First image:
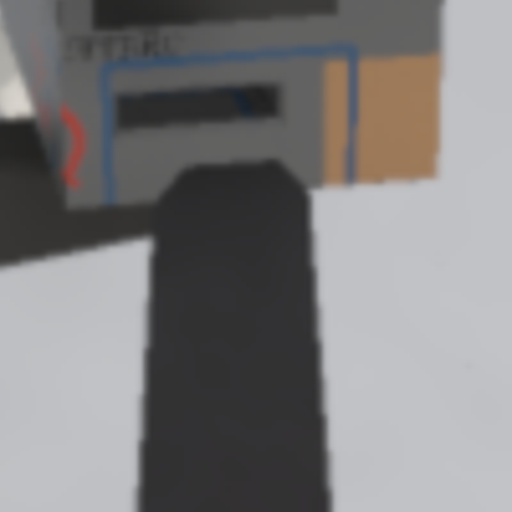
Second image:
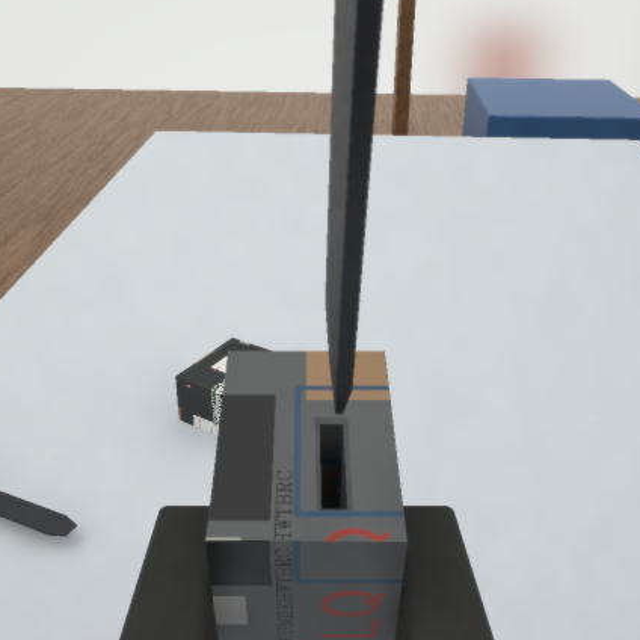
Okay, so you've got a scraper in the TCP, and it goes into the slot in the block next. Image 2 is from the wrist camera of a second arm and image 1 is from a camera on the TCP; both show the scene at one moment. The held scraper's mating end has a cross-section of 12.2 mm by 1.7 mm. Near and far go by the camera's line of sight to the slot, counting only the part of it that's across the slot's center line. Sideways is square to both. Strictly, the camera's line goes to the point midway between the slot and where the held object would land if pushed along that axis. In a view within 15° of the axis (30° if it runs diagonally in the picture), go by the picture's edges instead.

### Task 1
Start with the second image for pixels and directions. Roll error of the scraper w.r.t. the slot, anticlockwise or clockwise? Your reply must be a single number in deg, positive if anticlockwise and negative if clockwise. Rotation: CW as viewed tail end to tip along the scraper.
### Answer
4

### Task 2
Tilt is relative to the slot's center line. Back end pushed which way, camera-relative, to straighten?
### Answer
Away from the camera.

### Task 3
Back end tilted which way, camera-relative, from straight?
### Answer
Toward the camera.

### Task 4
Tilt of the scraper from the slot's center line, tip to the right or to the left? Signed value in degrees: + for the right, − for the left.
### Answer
-1

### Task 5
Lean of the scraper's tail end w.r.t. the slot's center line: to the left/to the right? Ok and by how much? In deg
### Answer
Right, 1°
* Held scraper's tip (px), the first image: [232, 167]
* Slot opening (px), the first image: [200, 109]
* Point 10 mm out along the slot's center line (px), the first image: [222, 155]
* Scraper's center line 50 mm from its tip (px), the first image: [234, 480]
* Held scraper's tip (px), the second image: [335, 387]
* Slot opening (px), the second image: [332, 461]
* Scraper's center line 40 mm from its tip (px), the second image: [351, 83]
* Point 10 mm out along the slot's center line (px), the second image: [334, 403]
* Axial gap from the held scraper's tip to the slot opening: 12.3 mm
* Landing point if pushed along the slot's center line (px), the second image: [333, 459]
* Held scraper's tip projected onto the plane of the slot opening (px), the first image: [204, 110]
